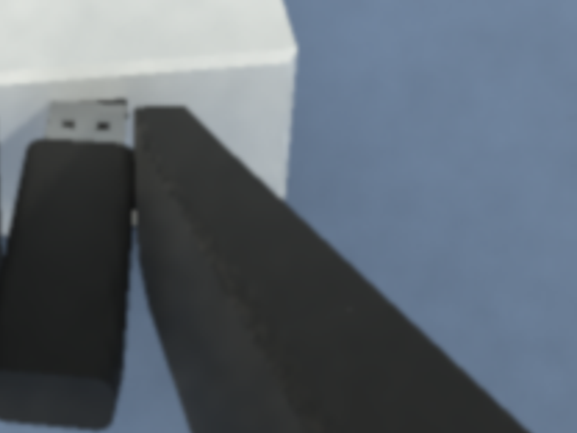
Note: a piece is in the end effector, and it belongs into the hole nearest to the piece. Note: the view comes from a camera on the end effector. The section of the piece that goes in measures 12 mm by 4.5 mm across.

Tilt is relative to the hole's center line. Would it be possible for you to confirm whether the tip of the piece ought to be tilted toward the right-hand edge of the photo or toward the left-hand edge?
It ought to be tilted toward the left-hand edge.
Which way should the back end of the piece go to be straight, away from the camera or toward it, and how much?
Away from the camera, 8 degrees.
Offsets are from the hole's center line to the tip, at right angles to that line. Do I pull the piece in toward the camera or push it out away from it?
Push it out away from the camera, 1.1 mm.
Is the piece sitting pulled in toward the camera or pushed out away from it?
Pulled in toward the camera, 1.1 mm.
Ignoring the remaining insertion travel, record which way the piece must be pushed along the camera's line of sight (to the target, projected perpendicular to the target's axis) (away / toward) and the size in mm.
Away, 1.1 mm
